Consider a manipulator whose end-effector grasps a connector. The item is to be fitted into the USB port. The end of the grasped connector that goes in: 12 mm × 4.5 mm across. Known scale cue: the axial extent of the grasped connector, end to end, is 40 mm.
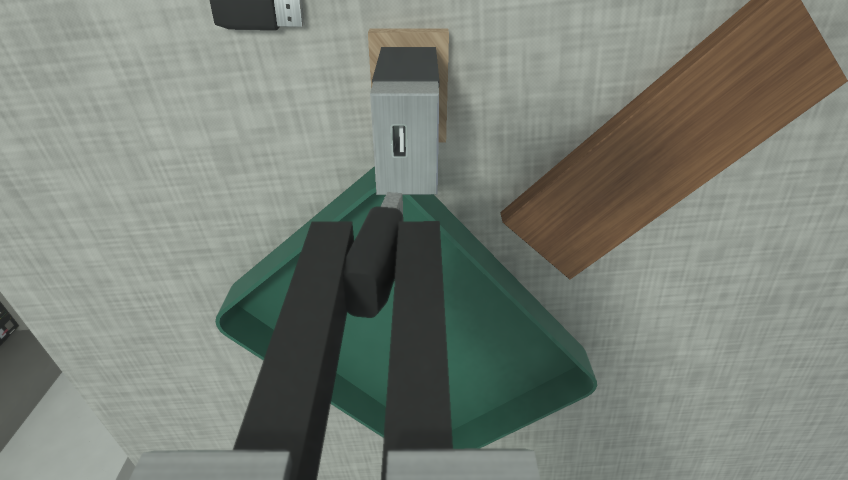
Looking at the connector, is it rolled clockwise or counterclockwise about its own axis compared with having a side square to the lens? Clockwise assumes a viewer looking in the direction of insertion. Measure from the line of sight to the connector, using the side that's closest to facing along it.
Counterclockwise
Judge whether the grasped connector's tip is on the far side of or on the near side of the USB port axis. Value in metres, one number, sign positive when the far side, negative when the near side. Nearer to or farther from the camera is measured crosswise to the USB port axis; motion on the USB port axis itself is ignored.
0.000
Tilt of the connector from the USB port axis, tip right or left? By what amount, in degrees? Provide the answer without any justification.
Right, 9°
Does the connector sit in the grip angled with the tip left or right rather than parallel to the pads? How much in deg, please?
Right, 8°
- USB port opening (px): (399, 141)
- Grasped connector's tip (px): (395, 210)
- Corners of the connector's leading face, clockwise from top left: (387, 191), (402, 192), (403, 229), (388, 227)
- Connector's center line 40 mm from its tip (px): (360, 295)
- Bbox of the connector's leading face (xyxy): [387, 191, 403, 229]
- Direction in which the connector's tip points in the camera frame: [0.14, -0.52, 0.84]
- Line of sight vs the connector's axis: 31°
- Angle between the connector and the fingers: 9°
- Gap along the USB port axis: 0.051 m
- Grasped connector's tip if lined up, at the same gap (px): (392, 210)
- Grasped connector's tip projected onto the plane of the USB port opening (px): (401, 141)
